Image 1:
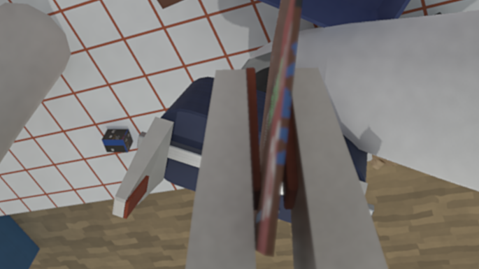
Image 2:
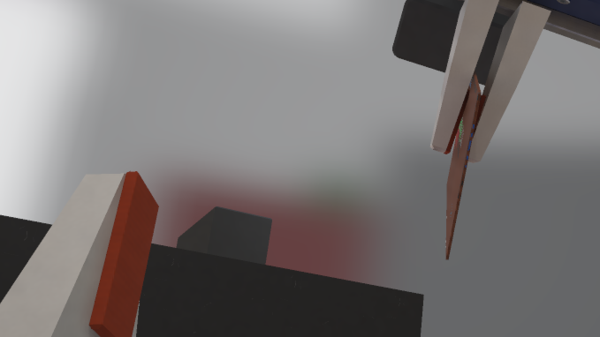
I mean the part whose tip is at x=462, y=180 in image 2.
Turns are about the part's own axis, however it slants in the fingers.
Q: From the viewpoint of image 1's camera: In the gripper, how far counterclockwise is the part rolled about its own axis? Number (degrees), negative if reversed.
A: -9.1

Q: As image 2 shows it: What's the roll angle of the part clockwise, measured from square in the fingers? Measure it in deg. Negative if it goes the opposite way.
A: -9.1

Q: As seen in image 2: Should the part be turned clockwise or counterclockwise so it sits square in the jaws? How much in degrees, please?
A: 9.1 degrees clockwise

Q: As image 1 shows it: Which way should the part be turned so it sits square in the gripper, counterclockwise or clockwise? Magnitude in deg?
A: 9.1 degrees counterclockwise
